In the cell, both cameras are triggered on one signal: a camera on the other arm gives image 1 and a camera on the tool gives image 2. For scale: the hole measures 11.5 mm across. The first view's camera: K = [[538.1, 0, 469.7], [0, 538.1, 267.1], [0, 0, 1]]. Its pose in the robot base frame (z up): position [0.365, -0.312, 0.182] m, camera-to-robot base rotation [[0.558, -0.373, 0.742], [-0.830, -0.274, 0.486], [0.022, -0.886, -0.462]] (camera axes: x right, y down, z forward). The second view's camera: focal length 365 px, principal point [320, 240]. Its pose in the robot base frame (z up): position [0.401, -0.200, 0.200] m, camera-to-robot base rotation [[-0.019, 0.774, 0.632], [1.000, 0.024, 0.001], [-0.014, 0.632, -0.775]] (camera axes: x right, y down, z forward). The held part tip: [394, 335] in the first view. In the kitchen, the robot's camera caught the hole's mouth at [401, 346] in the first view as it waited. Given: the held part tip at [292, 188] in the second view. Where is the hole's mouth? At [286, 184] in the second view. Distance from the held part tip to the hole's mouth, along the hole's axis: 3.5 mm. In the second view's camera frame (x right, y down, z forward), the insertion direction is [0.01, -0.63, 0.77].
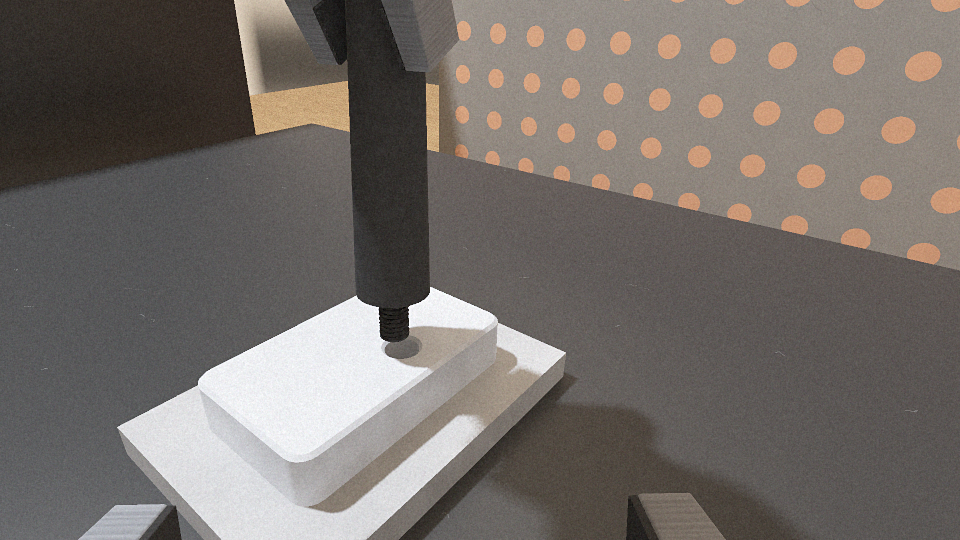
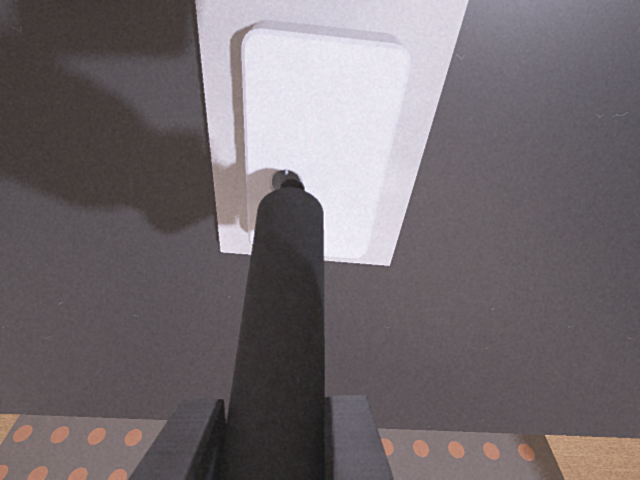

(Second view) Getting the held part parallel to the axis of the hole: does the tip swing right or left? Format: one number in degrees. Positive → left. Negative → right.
-2
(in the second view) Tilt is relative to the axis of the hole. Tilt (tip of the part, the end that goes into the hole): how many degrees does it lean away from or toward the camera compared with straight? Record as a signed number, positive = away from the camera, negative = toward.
-3°
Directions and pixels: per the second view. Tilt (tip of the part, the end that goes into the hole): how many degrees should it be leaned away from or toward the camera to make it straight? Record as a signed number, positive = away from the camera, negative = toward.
3°
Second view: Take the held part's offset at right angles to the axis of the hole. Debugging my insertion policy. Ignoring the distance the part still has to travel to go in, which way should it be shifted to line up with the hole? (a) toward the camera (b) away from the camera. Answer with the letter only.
b
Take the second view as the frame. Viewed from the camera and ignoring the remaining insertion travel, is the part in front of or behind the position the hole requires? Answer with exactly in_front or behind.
in_front
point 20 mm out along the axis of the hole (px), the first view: [399, 294]
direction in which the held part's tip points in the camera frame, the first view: [-0.03, 0.92, 0.40]
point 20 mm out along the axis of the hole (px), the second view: [281, 213]
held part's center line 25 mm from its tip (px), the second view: [289, 231]
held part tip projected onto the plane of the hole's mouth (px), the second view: [293, 183]
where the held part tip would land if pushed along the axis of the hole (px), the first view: [394, 343]
